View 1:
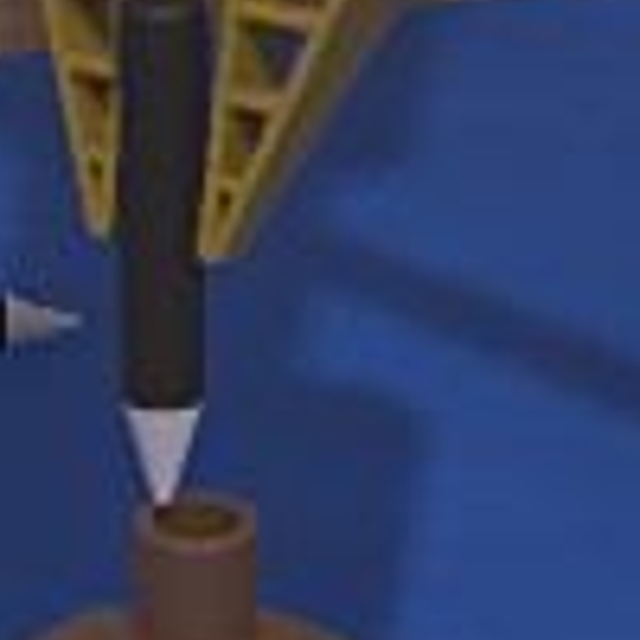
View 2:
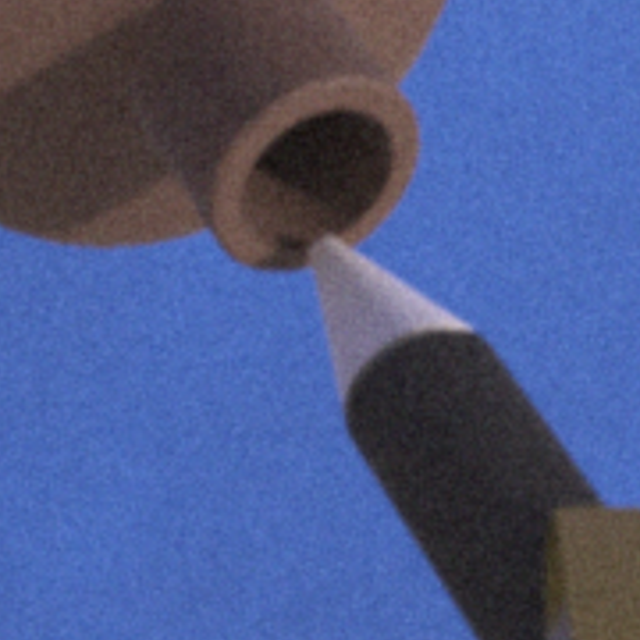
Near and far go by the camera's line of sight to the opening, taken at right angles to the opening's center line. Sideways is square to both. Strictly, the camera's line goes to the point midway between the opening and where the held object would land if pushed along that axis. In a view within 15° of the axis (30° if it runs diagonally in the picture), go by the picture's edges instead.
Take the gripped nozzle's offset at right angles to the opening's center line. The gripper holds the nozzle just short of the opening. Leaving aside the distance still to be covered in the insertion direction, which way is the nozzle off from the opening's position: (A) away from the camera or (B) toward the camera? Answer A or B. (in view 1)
A
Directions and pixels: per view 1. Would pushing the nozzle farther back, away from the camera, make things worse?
Yes
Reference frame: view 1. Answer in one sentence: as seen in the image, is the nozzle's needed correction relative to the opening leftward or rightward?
Its needed correction is rightward.
